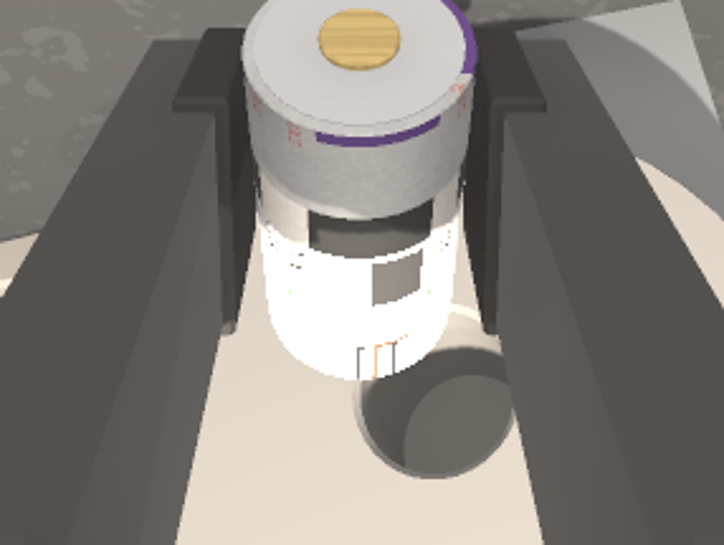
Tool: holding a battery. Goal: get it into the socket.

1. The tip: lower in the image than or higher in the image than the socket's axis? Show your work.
Tip at [359, 293], socket at [434, 386]
Gap along the axis ≈ 43.3 mm
Pushed straight in, it lands at [426, 397]
Its miss has a component of 10.1 px down in the image
Scale that way ≈ 5.93 px/mm
Offset = 10.1 / 5.93 = 1.7 mm
Final answer: lower
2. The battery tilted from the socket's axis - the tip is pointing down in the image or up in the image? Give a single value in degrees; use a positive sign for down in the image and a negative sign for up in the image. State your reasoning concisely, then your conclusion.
Tip at [359, 293]
50 mm back along its center line: [359, 43]
If it were straight, that would be at [234, 99]
The difference has a component of 48.3 px up in the image
At about 7.47 px/mm, that's 48.3 / 7.47 = 6.5 mm
Its back end leans asin(6.5 / 50) = 7° that way, so its tip points down in the image
Final answer: 7
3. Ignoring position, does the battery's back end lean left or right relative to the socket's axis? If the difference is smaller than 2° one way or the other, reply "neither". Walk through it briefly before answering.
Tip at [359, 293]
50 mm back along its center line: [359, 43]
If it were straight, that would be at [234, 99]
The difference has a component of 117.5 px right
At about 8.85 px/mm, that's 117.5 / 8.85 = 13.3 mm
Its back end leans asin(13.3 / 50) = 15° that way, so its tip points left
Final answer: right
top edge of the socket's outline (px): [431, 309]
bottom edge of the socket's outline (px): [439, 471]
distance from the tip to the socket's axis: 2.3 mm
